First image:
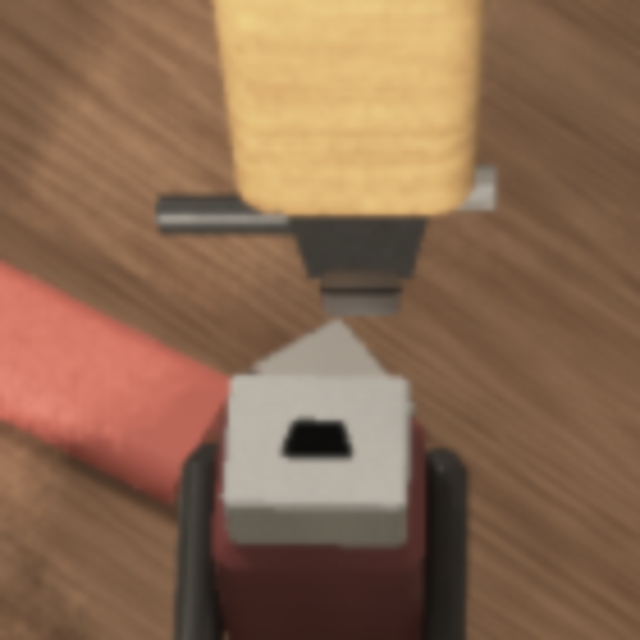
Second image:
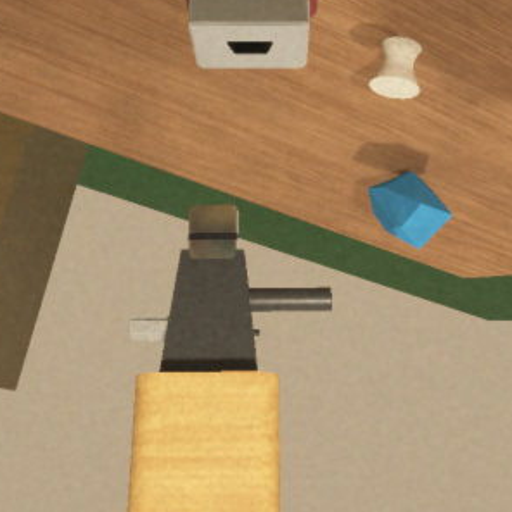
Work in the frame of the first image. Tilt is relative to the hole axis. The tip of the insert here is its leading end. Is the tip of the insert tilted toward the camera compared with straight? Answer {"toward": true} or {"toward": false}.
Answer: {"toward": false}

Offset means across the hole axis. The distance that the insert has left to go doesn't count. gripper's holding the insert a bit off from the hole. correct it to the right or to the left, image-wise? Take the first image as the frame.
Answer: to the left

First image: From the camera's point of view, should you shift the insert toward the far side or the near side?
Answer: The far side

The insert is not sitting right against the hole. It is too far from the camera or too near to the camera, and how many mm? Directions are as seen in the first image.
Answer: Too near to the camera, by 1.3 mm.
